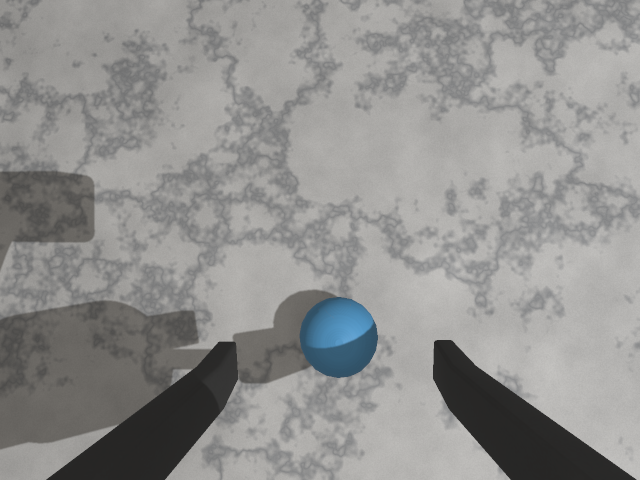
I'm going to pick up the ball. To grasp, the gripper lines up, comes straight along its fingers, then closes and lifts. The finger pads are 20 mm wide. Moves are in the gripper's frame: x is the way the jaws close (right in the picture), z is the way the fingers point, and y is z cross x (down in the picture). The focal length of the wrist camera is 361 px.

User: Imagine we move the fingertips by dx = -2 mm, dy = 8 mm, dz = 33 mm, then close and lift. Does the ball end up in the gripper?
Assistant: Yes.

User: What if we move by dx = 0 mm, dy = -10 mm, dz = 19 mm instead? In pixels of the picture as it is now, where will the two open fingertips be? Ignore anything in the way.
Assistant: [245, 325] and [423, 324]

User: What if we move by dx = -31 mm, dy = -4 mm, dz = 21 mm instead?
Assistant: [188, 333] and [361, 332]

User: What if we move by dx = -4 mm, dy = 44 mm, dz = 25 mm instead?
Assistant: [246, 414] and [411, 414]

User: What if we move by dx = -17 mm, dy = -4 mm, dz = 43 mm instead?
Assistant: [226, 318] and [381, 317]

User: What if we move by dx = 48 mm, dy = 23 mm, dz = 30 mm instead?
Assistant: [339, 373] and [506, 373]

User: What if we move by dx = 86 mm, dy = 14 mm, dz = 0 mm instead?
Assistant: [423, 389] and [624, 388]

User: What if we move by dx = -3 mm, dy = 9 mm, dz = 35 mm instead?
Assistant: [249, 345] and [410, 344]

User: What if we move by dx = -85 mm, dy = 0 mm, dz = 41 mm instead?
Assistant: [109, 327] and [263, 326]
